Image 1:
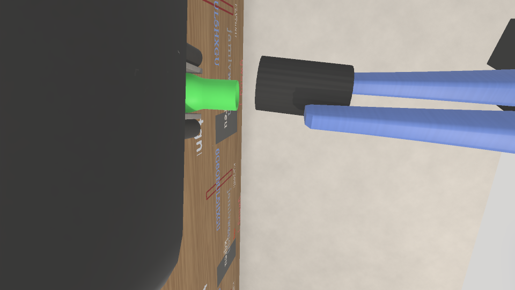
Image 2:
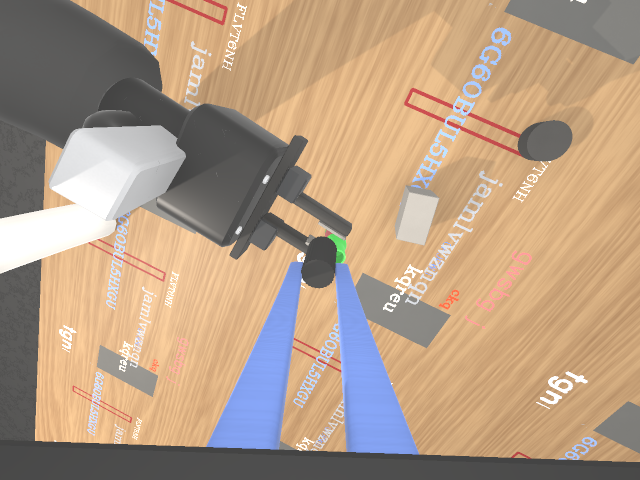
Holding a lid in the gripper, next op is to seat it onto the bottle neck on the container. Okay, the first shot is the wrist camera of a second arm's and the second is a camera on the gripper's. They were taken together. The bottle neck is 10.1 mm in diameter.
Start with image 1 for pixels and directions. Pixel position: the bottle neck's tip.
(237, 95)
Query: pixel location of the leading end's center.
(259, 83)
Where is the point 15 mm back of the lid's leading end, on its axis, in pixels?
(311, 89)
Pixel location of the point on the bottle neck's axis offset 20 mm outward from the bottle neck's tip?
(296, 98)
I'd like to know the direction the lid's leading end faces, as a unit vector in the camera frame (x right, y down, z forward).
[-0.99, -0.14, 0.10]
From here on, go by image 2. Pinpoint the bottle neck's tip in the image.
(336, 257)
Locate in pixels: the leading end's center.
(322, 249)
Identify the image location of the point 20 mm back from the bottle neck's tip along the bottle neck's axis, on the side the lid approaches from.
(338, 275)
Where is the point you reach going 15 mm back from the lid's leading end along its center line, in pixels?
(319, 263)
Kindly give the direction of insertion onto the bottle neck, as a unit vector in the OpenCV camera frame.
[0.01, -0.40, 0.92]
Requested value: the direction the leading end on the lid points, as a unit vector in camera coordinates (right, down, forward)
[0.10, -0.43, 0.90]
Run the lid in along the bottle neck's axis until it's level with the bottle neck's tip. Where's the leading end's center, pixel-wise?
(322, 243)
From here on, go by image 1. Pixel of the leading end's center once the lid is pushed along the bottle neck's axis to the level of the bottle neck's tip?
(232, 82)
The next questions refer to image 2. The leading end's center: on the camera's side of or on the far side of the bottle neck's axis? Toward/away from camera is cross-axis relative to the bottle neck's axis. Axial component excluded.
camera's side
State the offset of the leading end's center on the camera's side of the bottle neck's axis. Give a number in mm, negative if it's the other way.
9
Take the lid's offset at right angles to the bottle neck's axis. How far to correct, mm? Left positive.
-8 mm
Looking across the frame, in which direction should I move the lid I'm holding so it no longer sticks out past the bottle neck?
To the right.
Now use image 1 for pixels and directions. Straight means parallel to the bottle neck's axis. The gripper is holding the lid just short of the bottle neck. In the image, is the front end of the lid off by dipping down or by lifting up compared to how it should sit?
up
